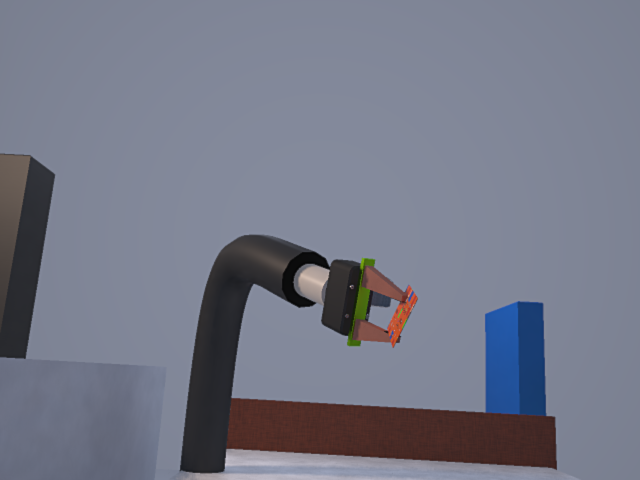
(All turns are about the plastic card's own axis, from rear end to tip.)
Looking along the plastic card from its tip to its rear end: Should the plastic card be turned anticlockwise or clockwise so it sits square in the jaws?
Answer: anticlockwise

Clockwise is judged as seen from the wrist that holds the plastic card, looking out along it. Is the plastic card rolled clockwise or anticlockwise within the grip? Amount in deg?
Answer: 16° anticlockwise

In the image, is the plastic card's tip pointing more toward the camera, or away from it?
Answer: toward

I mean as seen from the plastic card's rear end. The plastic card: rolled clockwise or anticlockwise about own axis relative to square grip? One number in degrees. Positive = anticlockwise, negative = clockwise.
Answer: 16
